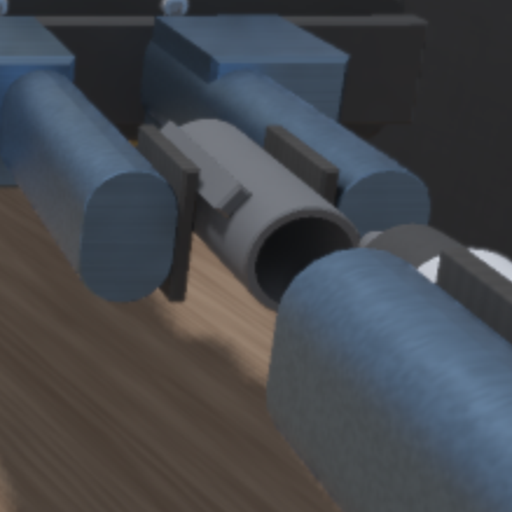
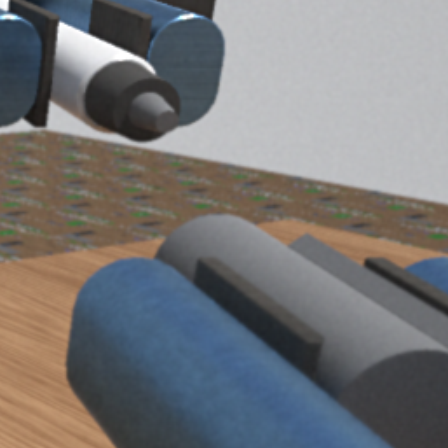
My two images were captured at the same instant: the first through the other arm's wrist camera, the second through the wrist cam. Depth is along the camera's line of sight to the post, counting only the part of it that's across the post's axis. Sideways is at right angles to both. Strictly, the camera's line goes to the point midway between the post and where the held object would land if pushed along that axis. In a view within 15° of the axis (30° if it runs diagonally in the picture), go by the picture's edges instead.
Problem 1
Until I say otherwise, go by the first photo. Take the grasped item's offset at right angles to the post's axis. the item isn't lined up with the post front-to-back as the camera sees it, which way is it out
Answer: back, away from the camera
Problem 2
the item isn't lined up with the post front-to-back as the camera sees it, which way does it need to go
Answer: forward, toward the camera
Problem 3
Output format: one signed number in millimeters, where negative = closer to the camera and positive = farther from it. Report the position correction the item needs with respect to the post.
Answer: -11
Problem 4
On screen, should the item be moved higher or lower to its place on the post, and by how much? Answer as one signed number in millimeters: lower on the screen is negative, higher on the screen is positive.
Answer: +6 mm
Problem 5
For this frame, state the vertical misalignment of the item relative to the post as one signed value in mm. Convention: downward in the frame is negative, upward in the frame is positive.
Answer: -6 mm
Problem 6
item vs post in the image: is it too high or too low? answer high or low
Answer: low
